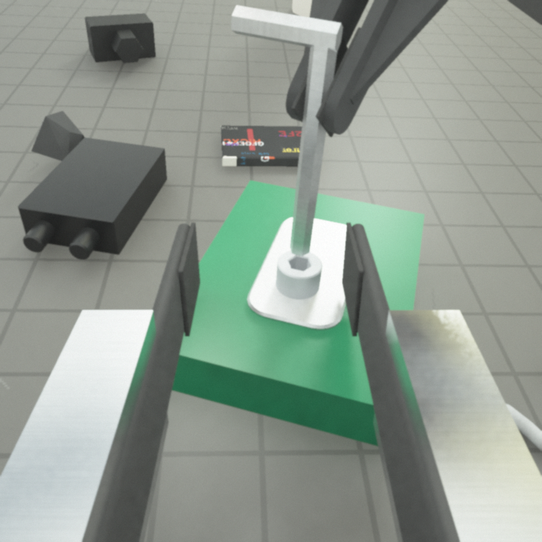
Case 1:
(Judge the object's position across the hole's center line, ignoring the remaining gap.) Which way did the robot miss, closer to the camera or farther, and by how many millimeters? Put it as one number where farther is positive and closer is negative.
+2 mm
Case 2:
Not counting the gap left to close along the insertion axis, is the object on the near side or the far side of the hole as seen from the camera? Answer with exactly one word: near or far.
far
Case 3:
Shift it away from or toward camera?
Toward
